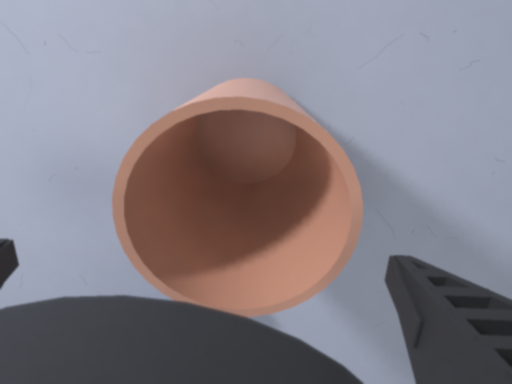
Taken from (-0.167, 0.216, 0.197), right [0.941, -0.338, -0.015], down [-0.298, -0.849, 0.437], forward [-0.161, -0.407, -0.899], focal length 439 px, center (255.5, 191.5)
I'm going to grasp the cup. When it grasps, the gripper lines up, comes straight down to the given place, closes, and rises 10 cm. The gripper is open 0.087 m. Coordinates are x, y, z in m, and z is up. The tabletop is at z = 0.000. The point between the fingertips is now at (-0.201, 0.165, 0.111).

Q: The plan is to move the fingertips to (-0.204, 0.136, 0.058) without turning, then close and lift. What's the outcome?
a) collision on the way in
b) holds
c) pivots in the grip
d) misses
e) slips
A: b

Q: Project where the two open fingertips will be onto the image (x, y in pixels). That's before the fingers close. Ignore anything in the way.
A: (124, 236) and (357, 245)

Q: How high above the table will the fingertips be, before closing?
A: 0.058 m
